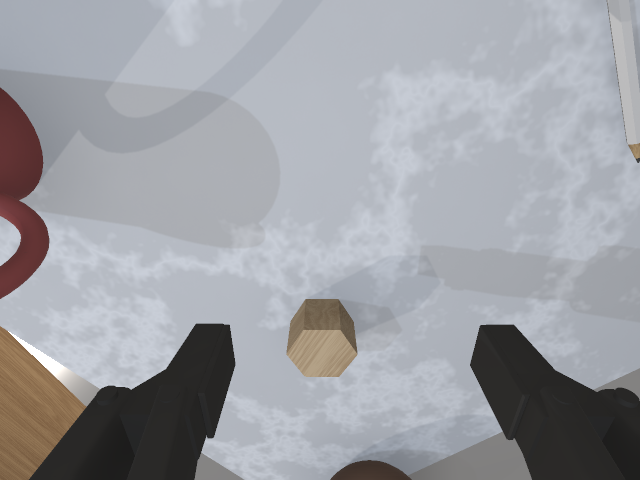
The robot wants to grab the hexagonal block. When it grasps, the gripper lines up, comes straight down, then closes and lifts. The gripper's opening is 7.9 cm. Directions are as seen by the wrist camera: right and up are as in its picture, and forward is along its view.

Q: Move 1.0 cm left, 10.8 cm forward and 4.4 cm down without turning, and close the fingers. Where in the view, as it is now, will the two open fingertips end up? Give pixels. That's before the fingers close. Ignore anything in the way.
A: (259, 361) and (382, 362)

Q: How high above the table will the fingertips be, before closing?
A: 0.8 cm

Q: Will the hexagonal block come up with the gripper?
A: No
